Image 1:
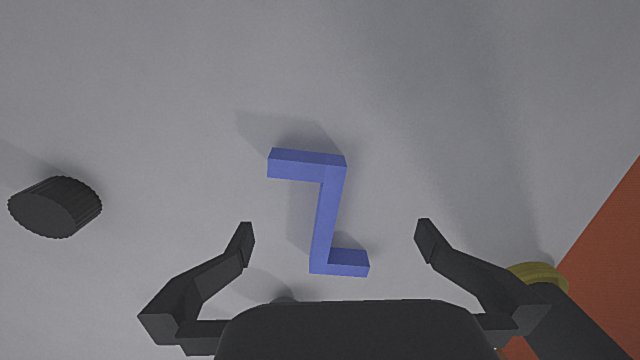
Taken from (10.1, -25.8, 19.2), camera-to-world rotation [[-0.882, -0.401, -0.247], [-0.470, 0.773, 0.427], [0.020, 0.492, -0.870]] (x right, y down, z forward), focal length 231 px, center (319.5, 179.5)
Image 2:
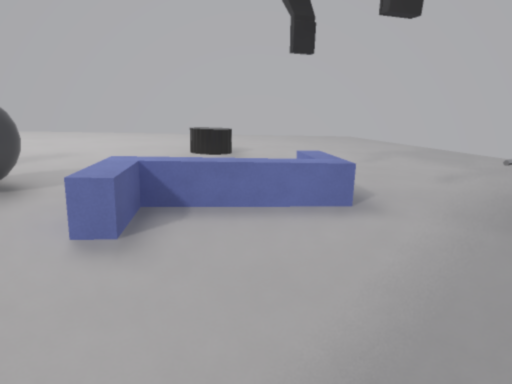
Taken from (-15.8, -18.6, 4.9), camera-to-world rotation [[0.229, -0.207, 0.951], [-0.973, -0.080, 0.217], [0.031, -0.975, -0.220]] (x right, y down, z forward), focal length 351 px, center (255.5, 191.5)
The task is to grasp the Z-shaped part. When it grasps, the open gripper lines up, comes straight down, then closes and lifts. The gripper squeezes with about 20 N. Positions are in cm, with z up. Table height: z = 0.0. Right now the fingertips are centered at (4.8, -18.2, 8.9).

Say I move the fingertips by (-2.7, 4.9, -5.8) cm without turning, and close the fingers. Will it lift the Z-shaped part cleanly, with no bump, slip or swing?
No

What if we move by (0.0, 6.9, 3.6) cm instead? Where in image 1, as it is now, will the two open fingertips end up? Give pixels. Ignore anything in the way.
(197, 356) and (362, 351)

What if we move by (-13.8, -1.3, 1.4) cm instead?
(456, 306) and (599, 302)
